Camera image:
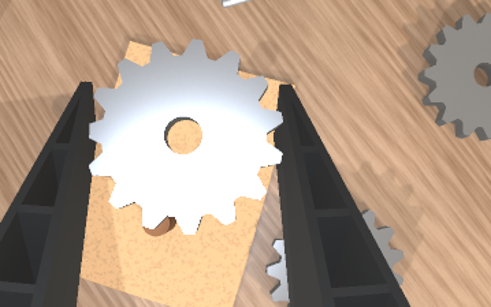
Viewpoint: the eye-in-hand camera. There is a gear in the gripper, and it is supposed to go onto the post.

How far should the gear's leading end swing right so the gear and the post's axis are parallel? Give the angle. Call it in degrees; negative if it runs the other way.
-2
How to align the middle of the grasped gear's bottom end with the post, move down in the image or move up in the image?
Down
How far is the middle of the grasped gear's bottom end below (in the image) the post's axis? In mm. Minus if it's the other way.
-21.4
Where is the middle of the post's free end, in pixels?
x=155, y=223
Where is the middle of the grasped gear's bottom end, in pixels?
x=186, y=138
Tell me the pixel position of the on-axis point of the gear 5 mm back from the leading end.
x=184, y=136
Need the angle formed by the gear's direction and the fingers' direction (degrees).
49
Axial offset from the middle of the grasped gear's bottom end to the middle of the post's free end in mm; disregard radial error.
Hard to tell when looking along the axis: roughly 24 to 45 mm. A side view would help.
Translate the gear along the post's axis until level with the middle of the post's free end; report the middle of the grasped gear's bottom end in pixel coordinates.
x=192, y=150
